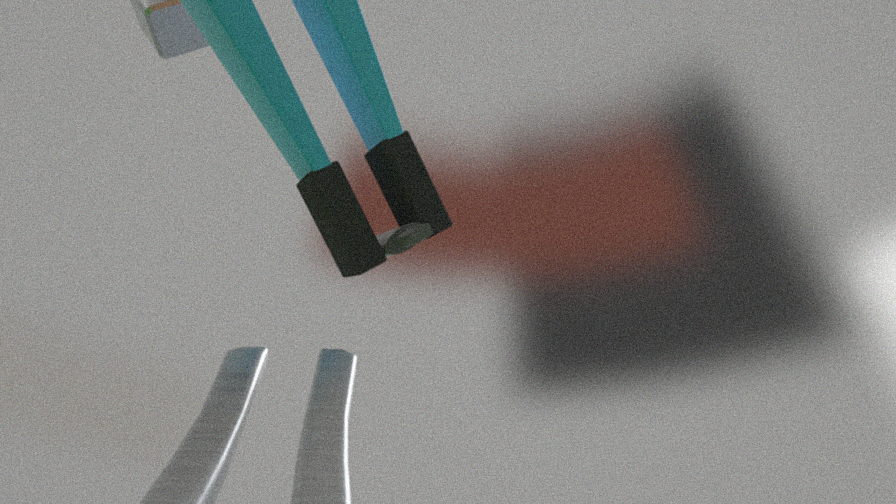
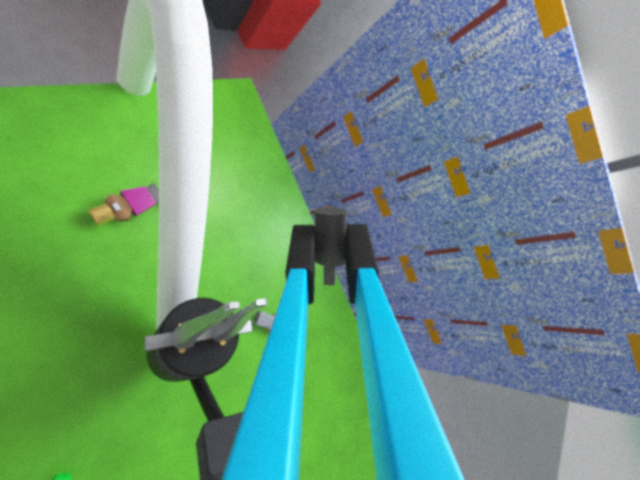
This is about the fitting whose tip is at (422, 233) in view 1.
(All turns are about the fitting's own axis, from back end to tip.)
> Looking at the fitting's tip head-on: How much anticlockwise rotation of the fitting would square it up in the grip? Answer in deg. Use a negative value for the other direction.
-7
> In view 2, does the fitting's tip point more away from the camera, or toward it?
away
